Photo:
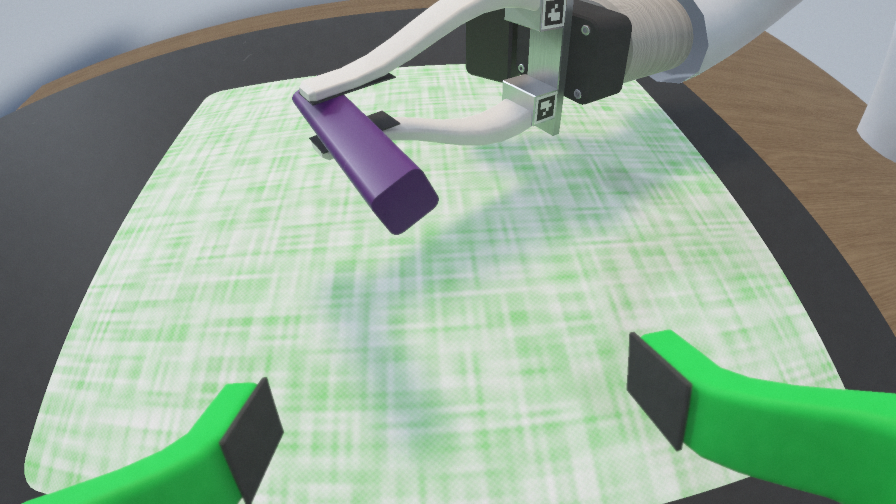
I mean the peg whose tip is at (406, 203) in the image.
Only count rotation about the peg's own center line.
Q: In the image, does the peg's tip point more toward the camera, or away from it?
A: Toward

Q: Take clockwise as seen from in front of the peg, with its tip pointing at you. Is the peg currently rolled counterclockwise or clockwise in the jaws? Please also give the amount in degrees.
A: Counterclockwise, 22 deg
